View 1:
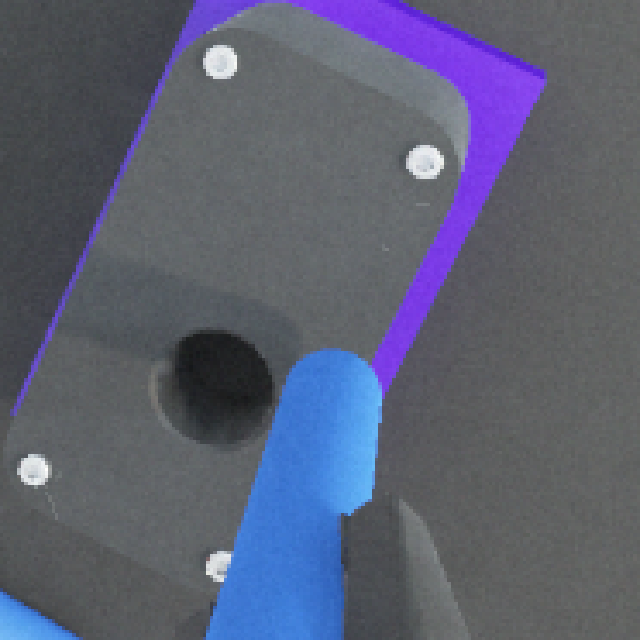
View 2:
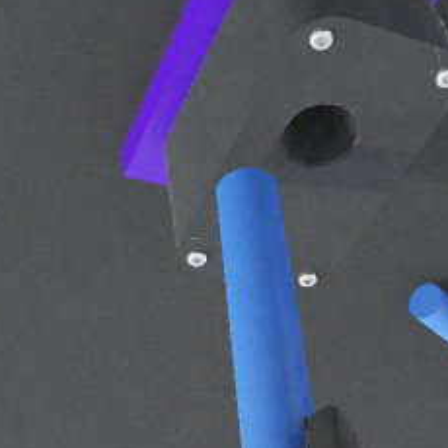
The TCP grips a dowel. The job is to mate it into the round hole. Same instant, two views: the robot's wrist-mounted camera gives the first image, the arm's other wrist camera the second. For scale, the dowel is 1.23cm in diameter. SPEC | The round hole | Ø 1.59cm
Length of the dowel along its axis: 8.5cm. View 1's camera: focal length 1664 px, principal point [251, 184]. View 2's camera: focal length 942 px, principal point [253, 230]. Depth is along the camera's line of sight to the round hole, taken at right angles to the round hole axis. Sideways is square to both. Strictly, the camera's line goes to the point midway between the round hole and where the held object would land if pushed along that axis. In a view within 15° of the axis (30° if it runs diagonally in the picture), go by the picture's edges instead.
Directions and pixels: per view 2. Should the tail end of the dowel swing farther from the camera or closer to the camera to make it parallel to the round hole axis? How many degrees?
1.4° closer

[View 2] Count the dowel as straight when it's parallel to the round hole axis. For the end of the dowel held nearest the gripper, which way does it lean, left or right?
left

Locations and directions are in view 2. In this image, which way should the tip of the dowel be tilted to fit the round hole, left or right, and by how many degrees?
Left, 3.8 degrees

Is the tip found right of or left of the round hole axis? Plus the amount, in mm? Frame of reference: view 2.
17.3 mm left

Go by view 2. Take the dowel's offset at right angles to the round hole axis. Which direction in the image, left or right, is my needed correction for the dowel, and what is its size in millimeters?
Right, 17.3 mm
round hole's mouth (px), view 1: [213, 390]
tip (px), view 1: [332, 396]
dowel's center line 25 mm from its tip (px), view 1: [318, 462]
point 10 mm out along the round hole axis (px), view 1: [198, 415]
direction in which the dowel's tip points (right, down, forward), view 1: [0.11, -0.16, 0.98]
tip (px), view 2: [246, 189]
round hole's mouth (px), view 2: [321, 136]
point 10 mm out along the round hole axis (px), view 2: [331, 169]
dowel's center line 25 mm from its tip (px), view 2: [259, 287]
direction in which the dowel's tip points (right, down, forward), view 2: [-0.10, -0.74, 0.66]
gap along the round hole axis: 9.6 mm
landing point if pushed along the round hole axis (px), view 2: [239, 157]
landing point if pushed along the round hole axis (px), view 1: [341, 372]
